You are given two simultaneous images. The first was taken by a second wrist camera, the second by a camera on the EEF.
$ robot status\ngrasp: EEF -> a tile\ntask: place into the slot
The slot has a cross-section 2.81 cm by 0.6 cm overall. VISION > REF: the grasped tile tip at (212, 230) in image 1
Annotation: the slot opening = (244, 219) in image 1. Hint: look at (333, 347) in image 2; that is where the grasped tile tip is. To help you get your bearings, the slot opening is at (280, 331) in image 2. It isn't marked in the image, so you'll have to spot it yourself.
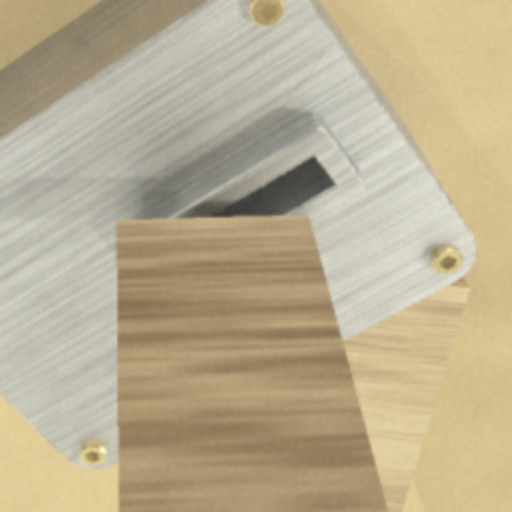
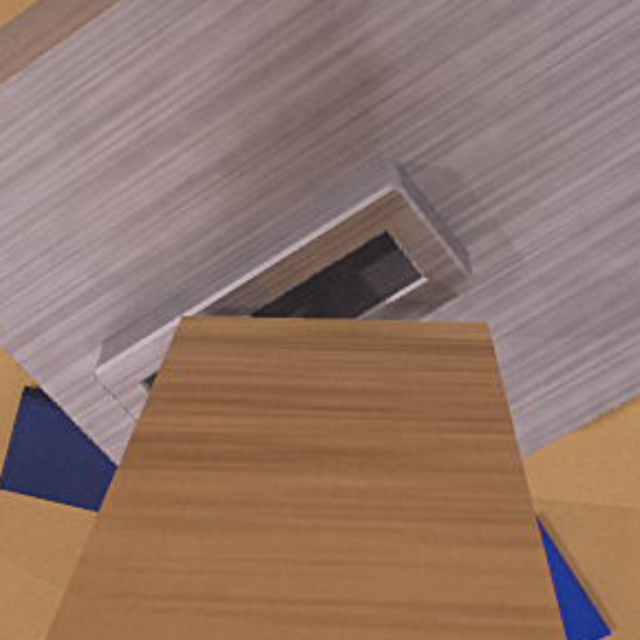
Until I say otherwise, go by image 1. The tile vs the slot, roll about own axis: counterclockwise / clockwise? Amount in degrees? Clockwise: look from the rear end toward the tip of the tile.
clockwise, 36 degrees

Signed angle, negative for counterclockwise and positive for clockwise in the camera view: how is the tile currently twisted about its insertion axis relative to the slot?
36°

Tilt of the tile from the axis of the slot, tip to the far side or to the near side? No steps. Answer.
near side

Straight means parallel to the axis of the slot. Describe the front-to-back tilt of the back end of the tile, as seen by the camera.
Leaning away from the camera
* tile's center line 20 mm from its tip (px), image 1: (228, 354)
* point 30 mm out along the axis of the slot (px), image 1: (272, 377)
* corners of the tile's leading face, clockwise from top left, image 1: (116, 219), (308, 213), (304, 240), (117, 246)
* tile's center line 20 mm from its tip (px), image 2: (324, 462)
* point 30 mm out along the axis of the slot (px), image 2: (263, 596)
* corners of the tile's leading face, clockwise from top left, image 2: (182, 314), (487, 321), (485, 381), (182, 374)
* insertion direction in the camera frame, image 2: [0.00, -0.35, 0.94]
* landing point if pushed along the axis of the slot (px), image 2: (333, 331)
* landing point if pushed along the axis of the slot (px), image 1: (210, 219)
